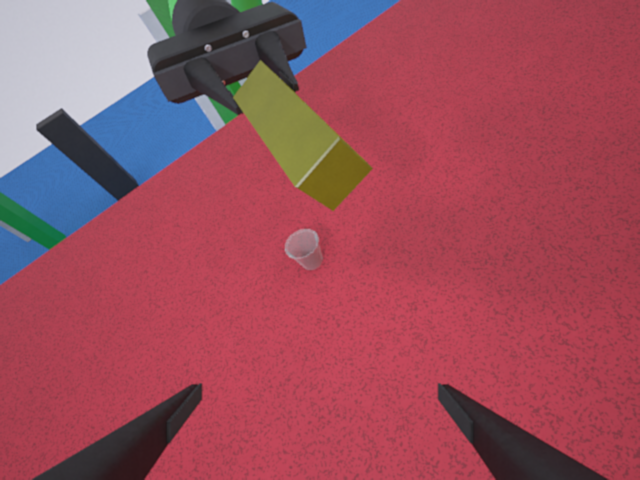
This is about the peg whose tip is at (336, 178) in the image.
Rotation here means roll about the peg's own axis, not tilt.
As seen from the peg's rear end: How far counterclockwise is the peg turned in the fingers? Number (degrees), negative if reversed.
-31
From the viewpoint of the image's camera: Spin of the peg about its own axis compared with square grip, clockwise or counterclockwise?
Counterclockwise
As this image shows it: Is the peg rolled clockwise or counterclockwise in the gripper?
Counterclockwise
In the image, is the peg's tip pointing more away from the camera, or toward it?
Toward
